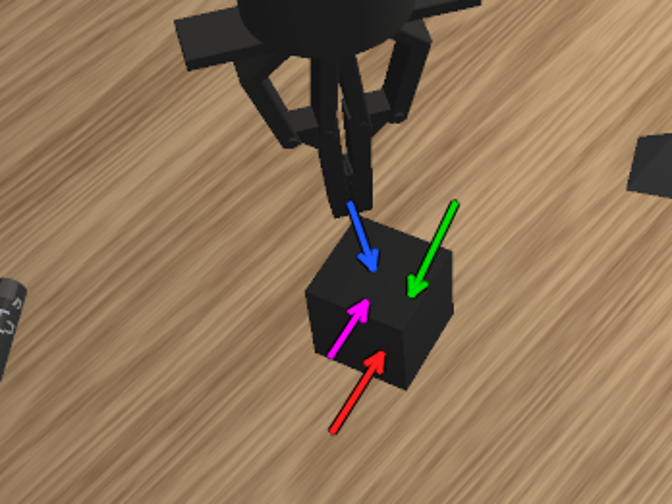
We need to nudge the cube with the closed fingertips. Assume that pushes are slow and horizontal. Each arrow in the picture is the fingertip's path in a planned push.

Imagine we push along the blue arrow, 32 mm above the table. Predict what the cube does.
It slides along with almost no turn.
